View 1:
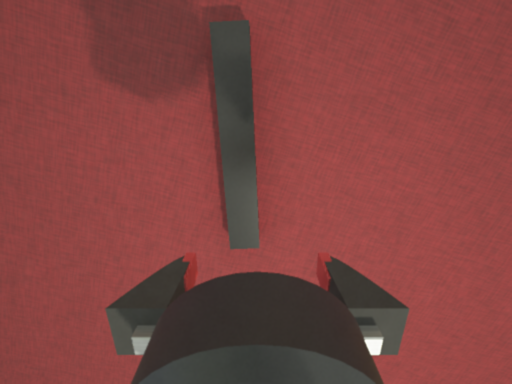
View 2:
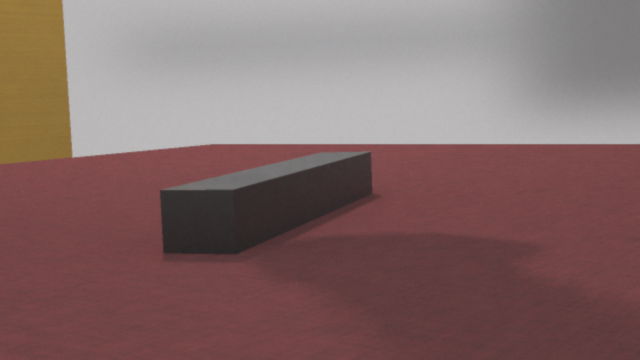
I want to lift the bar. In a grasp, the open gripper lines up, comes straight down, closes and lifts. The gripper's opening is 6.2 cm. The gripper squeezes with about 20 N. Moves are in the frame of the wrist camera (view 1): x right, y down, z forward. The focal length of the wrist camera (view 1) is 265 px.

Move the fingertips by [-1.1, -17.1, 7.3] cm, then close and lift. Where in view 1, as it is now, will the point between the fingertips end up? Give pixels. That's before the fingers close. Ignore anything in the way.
[243, 22]

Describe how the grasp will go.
It's held firmly, and lifts cleanly.

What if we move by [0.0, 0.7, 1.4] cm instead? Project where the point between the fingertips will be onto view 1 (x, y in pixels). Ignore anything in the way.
[256, 269]

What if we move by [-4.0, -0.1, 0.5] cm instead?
[183, 259]

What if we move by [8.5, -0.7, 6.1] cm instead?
[371, 232]

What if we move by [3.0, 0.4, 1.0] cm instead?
[311, 265]

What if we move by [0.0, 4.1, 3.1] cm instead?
[256, 315]

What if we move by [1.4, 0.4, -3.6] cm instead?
[294, 298]

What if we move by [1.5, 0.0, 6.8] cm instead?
[276, 239]

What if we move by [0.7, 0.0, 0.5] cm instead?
[269, 261]
